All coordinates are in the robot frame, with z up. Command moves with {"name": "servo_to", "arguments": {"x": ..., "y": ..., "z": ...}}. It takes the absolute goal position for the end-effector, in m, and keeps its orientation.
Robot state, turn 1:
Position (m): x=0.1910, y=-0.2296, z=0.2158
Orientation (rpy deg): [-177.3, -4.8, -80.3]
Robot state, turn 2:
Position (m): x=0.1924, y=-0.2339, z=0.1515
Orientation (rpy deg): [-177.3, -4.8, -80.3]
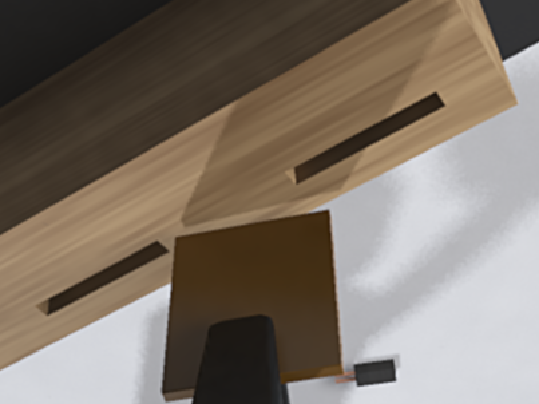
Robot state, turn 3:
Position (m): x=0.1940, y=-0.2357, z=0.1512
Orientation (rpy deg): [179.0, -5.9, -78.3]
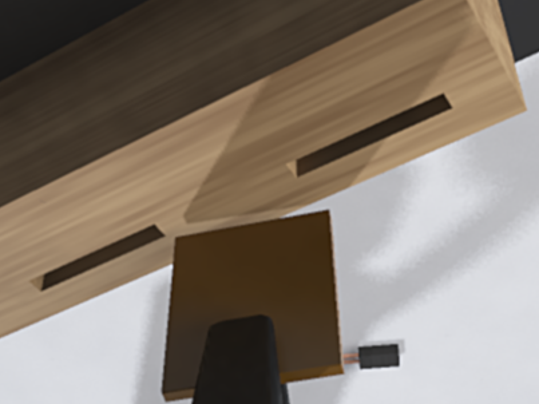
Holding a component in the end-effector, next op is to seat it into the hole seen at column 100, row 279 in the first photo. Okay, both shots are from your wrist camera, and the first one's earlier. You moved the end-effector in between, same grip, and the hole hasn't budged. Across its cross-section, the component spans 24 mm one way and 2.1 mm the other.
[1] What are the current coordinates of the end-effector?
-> x=0.1940, y=-0.2357, z=0.1512
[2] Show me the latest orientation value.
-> [179.0, -5.9, -78.3]
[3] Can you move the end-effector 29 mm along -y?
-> {"name": "servo_to", "arguments": {"x": 0.1940, "y": -0.2647, "z": 0.1512}}
